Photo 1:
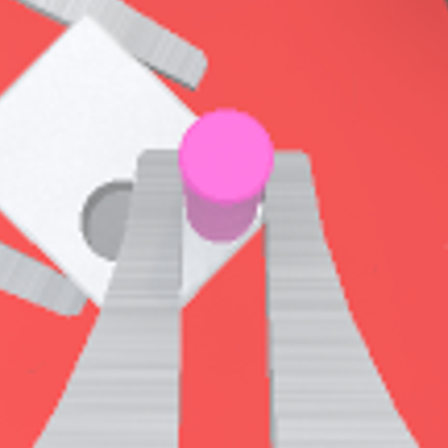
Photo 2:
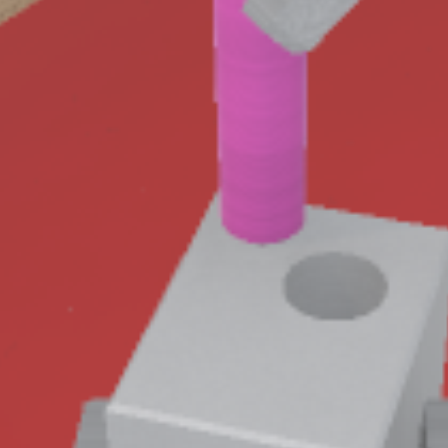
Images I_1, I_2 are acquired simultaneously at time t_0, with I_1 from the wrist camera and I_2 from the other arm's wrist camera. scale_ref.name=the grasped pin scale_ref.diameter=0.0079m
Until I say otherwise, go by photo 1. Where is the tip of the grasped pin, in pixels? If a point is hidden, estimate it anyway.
(220, 208)

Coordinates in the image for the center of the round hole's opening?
(122, 221)

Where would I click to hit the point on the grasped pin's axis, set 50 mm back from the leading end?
(226, 156)

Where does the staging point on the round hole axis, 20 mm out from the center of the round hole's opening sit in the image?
(111, 206)

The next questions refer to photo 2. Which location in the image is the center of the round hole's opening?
(335, 285)

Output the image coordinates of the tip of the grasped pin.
(263, 220)

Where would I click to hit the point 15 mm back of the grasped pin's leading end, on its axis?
(261, 82)

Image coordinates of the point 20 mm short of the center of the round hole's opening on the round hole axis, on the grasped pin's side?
(340, 95)

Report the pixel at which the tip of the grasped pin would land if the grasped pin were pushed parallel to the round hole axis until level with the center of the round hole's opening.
(263, 221)

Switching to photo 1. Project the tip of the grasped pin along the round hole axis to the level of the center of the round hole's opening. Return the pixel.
(220, 208)

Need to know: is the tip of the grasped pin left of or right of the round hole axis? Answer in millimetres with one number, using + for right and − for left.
11

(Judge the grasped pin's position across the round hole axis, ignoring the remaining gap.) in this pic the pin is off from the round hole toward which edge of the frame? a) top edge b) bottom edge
a

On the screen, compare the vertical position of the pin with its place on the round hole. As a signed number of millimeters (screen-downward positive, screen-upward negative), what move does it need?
+1 mm
